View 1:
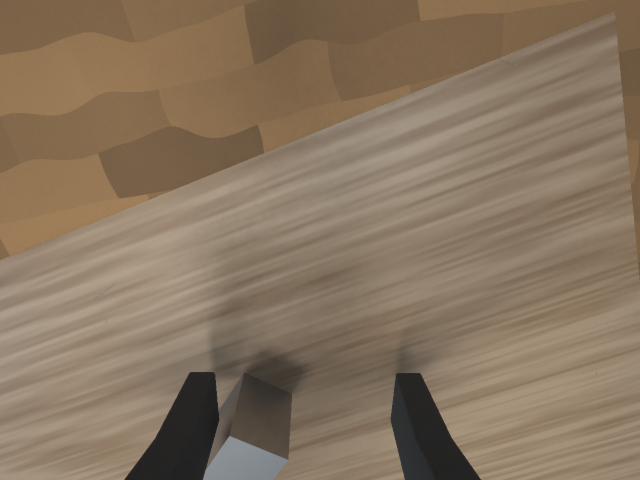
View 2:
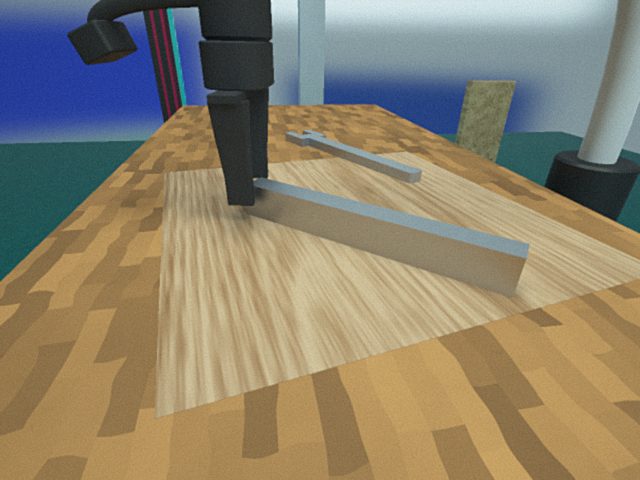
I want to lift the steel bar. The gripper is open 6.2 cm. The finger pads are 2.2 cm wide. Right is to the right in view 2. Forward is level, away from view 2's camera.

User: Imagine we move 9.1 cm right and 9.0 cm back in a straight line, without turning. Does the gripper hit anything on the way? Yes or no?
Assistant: Yes
